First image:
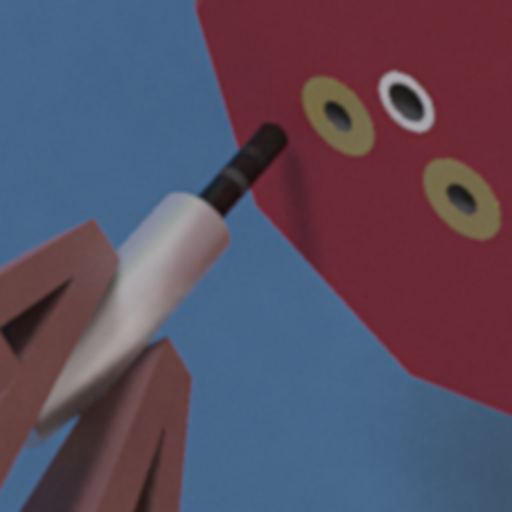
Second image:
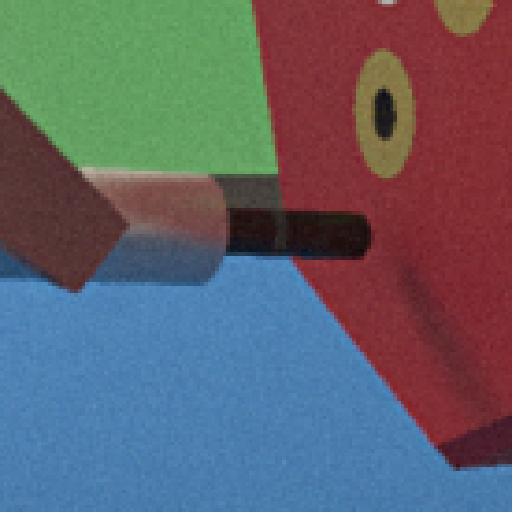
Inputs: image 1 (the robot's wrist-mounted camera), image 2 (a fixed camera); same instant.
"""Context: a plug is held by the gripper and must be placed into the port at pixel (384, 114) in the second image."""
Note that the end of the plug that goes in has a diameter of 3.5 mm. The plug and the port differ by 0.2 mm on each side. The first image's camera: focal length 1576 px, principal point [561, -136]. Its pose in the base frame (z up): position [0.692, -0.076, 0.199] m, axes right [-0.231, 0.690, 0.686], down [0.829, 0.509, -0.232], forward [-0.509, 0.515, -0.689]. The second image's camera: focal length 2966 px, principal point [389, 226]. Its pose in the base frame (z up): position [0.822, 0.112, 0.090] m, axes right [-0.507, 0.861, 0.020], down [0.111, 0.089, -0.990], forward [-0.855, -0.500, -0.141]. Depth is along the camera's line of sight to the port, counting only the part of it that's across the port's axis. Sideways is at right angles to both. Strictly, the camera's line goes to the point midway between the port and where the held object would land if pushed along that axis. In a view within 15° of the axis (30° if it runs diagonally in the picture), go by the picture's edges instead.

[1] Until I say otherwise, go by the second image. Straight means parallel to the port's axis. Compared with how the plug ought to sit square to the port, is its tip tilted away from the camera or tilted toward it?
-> Away from the camera
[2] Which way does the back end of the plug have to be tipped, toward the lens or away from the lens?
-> Away from the lens
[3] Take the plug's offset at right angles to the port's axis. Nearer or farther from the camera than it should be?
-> farther
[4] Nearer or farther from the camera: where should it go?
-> nearer
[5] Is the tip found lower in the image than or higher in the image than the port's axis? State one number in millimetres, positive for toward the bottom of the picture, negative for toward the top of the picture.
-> 8.8
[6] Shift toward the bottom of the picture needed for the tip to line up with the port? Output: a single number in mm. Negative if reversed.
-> -8.8
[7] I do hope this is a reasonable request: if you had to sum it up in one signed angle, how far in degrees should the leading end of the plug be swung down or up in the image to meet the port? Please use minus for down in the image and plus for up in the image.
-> +5°
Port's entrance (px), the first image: [338, 116]
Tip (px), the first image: [277, 132]
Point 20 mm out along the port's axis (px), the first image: [194, 234]
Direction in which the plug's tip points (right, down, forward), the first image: [0.43, -0.51, 0.75]
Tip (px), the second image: [363, 236]
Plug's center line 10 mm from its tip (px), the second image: [246, 231]
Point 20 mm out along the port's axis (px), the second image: [128, 122]
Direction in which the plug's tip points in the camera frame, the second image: [0.82, 0.04, 0.58]
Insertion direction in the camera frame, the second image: [0.89, -0.05, 0.46]
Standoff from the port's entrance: 1.4 mm
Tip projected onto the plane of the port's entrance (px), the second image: [380, 235]
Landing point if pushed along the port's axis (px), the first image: [286, 124]
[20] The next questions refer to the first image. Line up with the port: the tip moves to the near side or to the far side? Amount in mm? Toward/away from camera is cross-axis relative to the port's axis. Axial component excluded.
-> 8.5 mm to the near side
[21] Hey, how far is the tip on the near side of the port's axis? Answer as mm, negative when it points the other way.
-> -8.5
